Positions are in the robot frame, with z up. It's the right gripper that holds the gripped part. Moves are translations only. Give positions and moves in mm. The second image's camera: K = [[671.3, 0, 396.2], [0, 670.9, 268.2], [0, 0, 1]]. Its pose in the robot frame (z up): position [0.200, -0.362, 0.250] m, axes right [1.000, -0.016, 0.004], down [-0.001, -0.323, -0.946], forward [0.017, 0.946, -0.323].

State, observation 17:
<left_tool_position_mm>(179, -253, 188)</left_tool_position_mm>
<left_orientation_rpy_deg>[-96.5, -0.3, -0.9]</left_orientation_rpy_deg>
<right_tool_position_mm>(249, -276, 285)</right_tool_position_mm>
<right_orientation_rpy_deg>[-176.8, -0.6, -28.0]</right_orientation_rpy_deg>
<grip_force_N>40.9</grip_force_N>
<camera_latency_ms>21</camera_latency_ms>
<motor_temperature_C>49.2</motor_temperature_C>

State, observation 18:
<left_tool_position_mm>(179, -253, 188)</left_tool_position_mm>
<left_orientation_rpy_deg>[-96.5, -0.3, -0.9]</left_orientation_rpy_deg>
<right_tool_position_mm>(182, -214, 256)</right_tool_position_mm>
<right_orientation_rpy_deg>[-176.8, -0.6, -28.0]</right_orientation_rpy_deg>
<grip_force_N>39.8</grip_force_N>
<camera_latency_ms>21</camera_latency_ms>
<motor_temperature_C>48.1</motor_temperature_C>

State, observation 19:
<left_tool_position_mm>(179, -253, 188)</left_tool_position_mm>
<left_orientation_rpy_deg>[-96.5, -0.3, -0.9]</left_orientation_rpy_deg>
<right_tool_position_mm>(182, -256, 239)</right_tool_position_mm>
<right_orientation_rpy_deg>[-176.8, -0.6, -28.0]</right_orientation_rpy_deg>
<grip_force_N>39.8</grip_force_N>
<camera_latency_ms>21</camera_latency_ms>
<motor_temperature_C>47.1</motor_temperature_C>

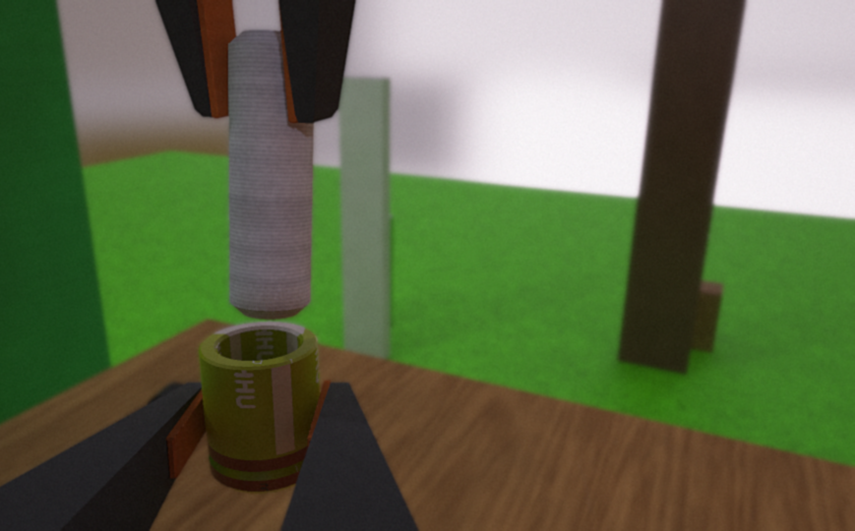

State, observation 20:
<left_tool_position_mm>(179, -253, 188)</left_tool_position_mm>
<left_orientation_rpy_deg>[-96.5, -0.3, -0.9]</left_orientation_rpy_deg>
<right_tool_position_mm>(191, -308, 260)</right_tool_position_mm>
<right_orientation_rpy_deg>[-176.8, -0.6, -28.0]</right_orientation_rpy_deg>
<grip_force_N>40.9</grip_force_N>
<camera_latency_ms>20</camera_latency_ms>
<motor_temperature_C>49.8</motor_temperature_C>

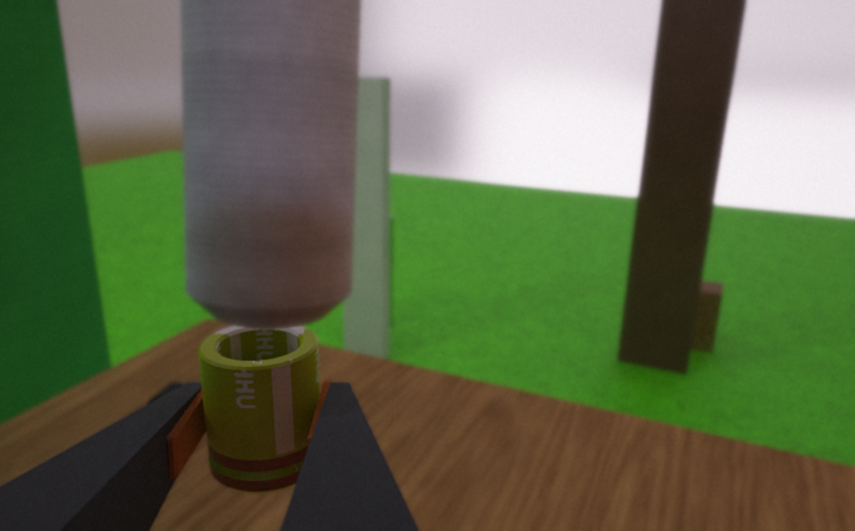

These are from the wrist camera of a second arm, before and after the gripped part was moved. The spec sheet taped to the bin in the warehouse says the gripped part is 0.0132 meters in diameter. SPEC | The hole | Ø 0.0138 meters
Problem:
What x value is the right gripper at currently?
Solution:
191

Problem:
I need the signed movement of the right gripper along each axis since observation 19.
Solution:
(9, -52, 21)

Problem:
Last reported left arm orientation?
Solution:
[-96.5, -0.3, -0.9]
